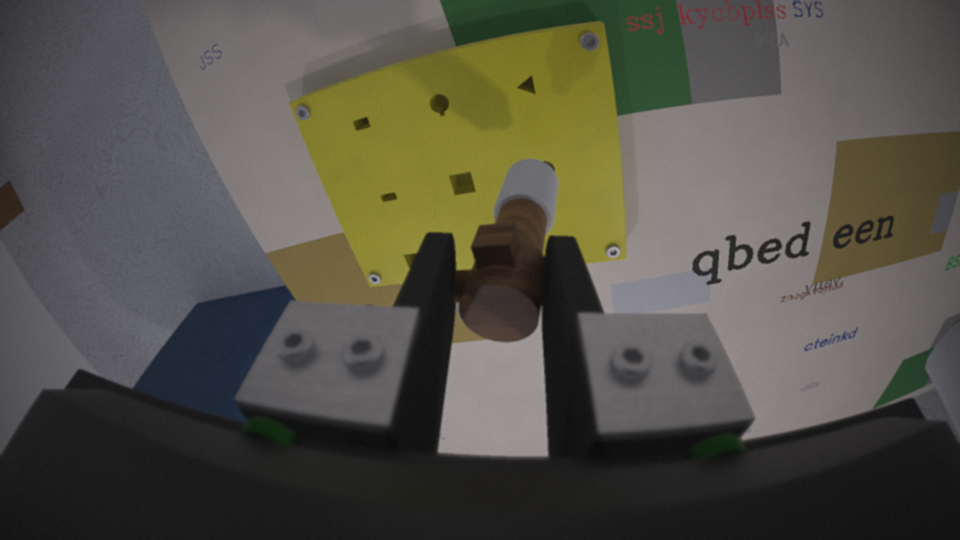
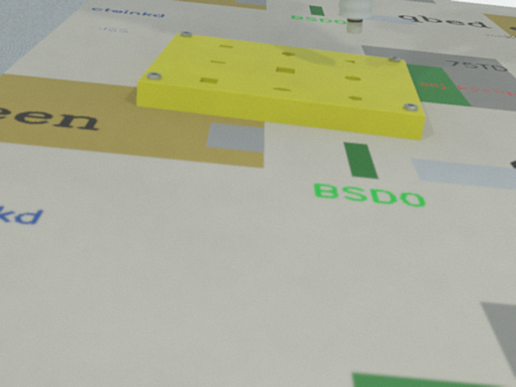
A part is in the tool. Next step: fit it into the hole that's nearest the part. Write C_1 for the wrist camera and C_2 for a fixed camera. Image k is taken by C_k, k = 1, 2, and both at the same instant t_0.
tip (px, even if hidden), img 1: x=534, y=171
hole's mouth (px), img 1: x=544, y=170
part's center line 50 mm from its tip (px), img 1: x=506, y=283
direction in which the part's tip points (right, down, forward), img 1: [0.22, -0.62, 0.75]
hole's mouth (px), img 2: x=352, y=78
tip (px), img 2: x=354, y=32
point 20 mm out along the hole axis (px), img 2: x=360, y=32
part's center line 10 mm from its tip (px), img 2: x=355, y=9
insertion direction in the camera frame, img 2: [-0.10, 0.91, 0.40]
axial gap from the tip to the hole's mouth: 18.4 mm
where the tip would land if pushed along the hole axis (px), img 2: x=348, y=73
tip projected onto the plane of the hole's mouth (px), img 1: x=535, y=150
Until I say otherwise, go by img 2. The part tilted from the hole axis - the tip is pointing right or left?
right
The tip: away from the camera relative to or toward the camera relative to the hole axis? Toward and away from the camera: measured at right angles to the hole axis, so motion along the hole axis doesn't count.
away
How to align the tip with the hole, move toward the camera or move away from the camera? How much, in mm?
toward, 7.8 mm
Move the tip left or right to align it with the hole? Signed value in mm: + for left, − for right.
-2.5
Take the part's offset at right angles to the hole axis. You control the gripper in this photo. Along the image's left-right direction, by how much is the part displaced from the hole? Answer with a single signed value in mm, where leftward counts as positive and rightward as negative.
+2.5 mm
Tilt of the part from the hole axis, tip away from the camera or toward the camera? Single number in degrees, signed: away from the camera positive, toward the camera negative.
1
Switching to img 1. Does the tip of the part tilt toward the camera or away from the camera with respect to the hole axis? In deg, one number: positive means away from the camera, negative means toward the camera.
-2
